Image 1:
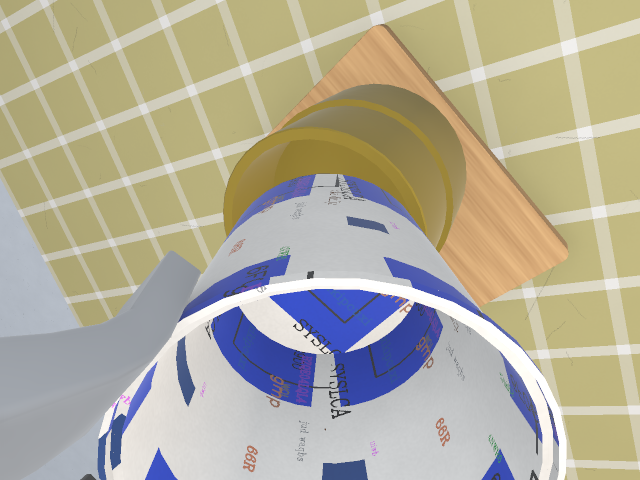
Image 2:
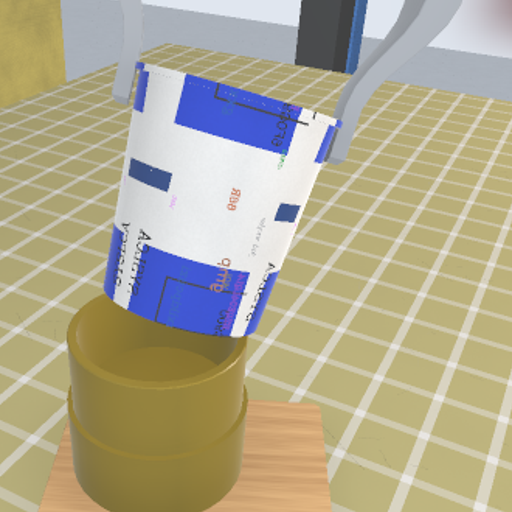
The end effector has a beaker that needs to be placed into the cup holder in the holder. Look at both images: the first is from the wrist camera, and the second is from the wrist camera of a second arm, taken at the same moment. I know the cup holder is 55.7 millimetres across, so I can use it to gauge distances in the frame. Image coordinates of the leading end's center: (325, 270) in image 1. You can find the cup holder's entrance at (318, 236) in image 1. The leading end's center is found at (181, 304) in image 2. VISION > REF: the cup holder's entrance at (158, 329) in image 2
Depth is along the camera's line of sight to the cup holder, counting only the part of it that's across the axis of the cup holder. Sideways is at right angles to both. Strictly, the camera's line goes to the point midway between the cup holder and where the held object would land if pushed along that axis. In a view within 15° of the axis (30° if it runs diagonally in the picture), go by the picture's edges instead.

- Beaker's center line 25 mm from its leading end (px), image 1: (327, 319)
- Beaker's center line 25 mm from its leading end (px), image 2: (200, 233)
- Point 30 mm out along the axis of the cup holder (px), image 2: (157, 253)
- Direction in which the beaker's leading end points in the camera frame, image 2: [-0.27, 0.92, 0.29]
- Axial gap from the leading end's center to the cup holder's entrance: 10.1 mm
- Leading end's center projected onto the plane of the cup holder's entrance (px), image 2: (180, 329)
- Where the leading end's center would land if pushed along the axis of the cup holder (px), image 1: (338, 254)
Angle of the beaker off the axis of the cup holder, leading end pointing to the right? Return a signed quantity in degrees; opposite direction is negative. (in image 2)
-14
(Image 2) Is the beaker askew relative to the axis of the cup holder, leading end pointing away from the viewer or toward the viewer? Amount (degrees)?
17° toward
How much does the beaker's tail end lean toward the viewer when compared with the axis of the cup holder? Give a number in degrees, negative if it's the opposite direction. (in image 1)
16
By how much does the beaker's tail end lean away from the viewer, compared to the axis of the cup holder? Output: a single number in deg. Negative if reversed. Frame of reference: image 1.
-16
